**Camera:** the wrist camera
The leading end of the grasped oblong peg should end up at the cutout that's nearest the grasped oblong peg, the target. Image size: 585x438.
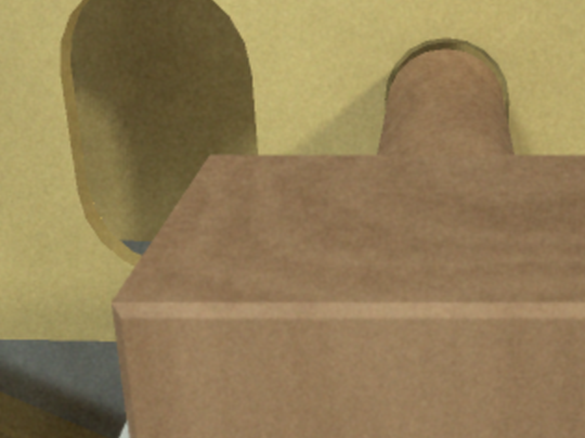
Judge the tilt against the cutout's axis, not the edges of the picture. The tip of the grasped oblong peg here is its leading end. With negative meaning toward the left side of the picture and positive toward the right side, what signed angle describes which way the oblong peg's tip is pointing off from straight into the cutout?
-4°
